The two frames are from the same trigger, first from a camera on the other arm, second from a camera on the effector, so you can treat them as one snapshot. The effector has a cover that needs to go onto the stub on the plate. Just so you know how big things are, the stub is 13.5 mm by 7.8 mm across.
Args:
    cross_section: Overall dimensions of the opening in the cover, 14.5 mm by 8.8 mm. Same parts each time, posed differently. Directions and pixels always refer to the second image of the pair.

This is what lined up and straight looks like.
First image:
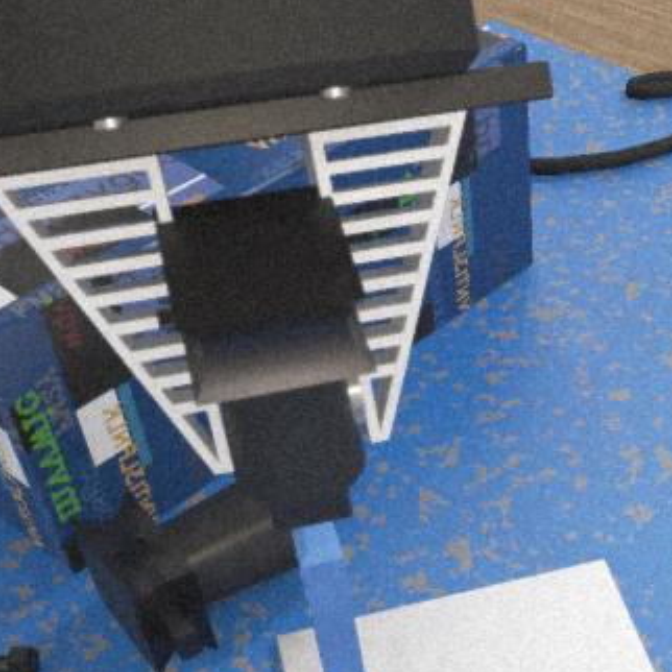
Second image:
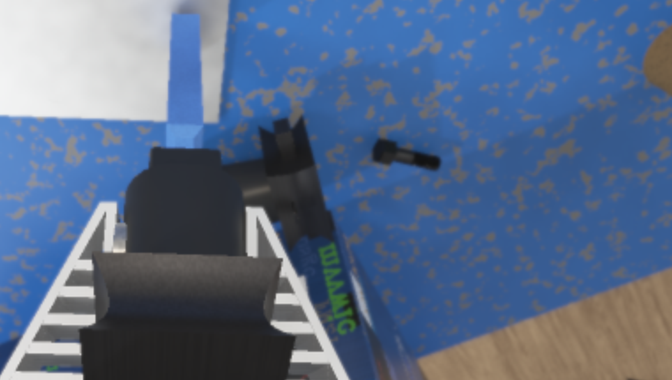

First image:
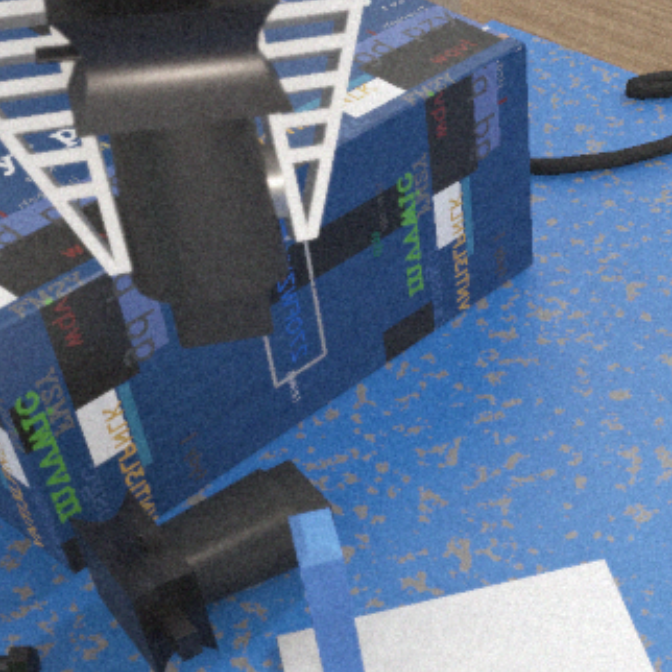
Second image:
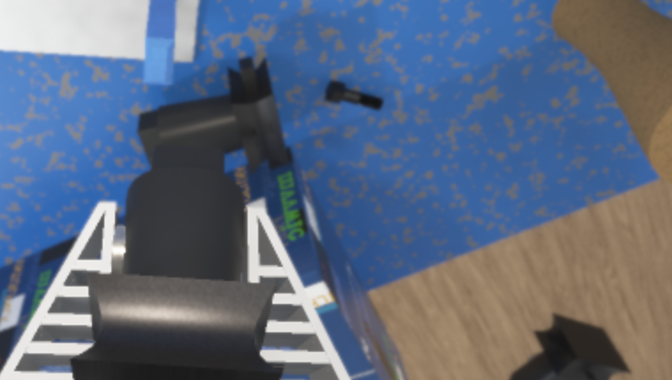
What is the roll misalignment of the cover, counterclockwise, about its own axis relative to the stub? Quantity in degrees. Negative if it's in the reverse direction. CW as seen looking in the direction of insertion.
+2
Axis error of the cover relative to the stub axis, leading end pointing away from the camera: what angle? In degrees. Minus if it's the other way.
-7
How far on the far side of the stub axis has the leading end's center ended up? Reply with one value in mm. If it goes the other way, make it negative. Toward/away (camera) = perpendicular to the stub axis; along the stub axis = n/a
-2
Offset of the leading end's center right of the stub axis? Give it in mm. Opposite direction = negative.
+7
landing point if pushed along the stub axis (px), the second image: [186, 60]
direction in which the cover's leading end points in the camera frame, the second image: [0.06, -0.70, 0.71]

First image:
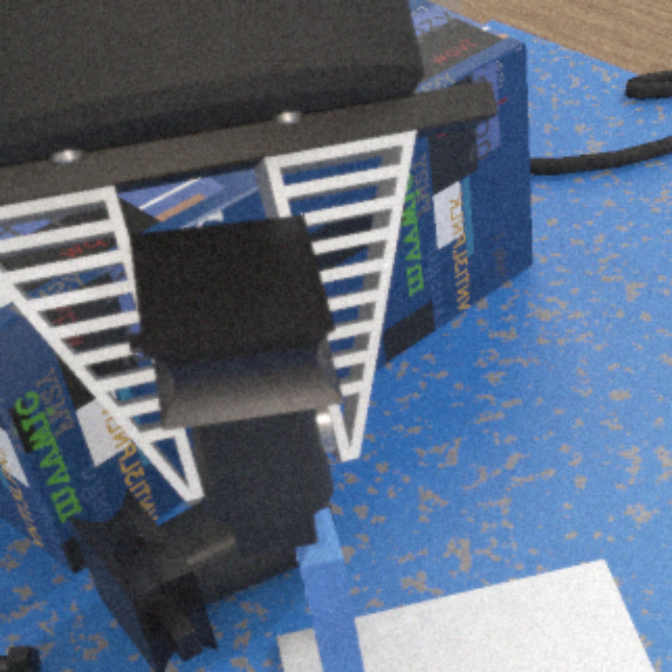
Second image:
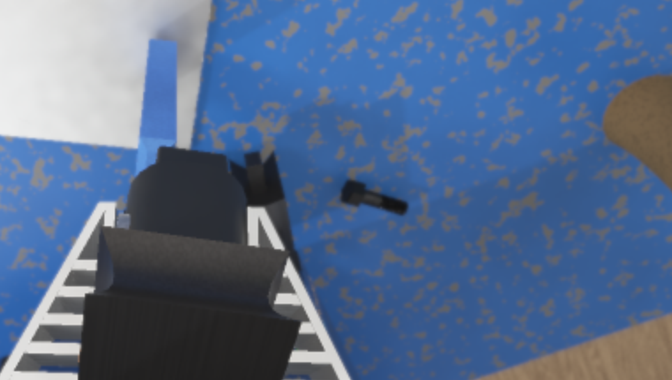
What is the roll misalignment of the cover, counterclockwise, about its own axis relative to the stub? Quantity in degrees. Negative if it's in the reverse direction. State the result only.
-1
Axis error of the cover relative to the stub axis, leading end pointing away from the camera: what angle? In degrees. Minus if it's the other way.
0
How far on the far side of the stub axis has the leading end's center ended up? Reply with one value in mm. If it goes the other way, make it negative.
+1
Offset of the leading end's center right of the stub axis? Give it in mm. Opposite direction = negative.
+6
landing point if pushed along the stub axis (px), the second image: [185, 174]
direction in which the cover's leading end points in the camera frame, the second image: [0.04, -0.55, 0.84]

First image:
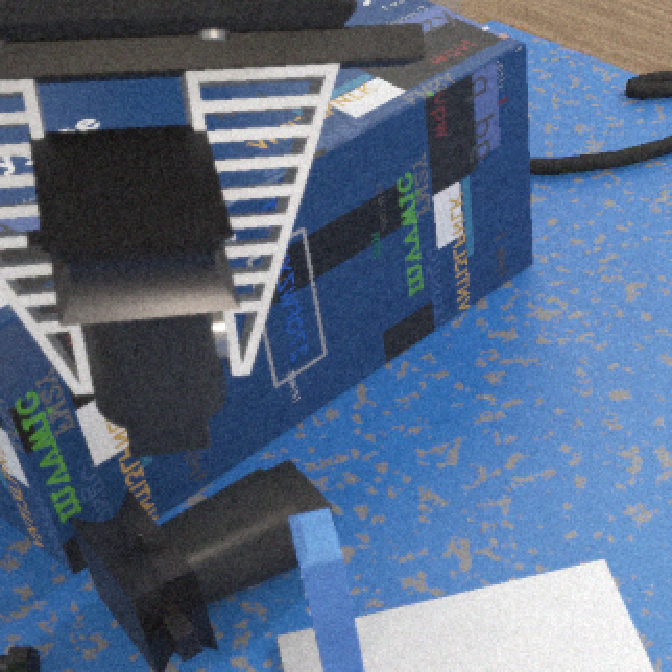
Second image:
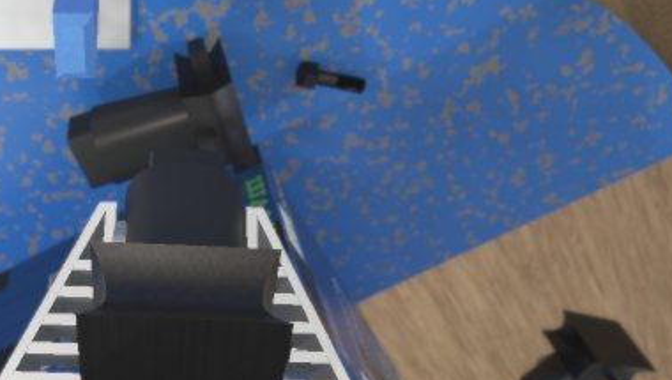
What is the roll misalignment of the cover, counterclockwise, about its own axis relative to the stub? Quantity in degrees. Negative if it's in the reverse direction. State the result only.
0
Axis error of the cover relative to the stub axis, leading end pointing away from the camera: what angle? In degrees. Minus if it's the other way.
+3
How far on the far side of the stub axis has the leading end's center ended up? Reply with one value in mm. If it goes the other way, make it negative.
+25
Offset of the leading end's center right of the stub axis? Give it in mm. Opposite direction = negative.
+20
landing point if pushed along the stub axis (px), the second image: [179, 153]
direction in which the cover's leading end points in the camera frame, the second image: [0.03, -0.58, 0.81]
